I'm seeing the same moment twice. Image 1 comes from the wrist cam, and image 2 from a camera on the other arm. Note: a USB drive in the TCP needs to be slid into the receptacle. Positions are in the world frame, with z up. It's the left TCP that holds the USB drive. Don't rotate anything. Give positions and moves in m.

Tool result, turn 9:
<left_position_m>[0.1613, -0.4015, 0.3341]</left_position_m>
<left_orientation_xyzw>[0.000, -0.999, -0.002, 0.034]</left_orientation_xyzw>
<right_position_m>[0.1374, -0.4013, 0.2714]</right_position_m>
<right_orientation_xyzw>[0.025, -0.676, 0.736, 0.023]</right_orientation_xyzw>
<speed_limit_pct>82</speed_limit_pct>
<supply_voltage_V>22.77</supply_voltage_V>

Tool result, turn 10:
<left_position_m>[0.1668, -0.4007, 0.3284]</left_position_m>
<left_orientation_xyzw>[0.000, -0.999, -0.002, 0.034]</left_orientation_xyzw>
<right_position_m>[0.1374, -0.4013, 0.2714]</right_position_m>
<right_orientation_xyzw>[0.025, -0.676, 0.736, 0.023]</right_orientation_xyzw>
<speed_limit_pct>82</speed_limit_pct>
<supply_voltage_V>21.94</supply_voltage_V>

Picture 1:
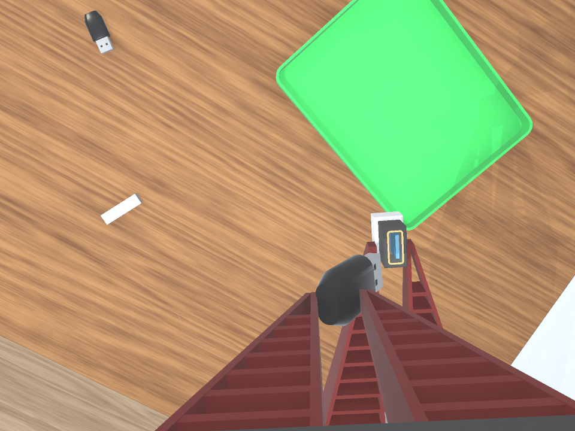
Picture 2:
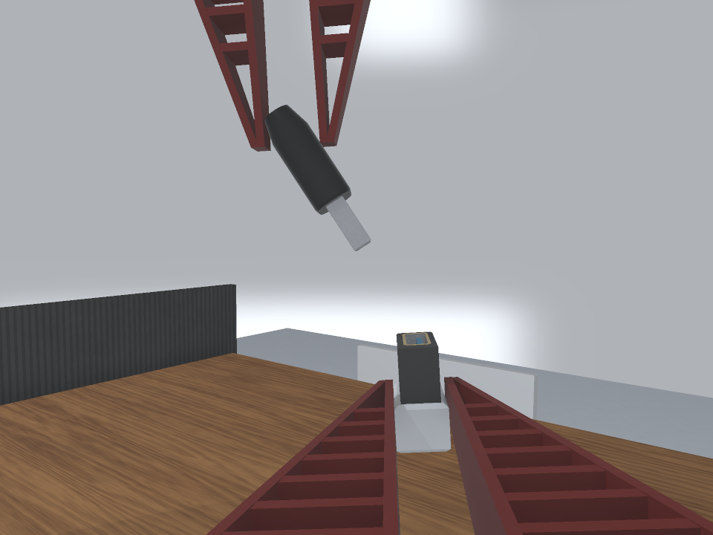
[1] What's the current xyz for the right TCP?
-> [0.1374, -0.4013, 0.2714]
